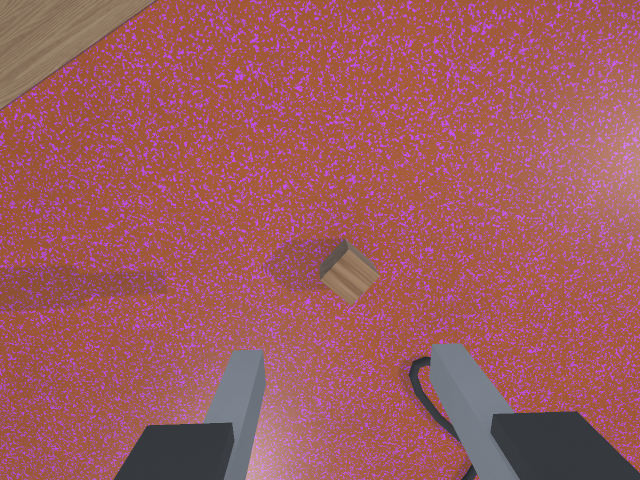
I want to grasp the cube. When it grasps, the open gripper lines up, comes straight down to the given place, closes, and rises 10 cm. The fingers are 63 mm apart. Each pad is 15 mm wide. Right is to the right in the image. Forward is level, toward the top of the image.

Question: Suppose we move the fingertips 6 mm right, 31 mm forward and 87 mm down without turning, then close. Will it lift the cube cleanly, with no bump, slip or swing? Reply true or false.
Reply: false

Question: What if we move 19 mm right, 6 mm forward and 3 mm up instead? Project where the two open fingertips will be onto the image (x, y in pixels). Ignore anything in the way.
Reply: (314, 355) and (485, 350)

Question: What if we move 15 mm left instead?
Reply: (225, 367) and (391, 362)
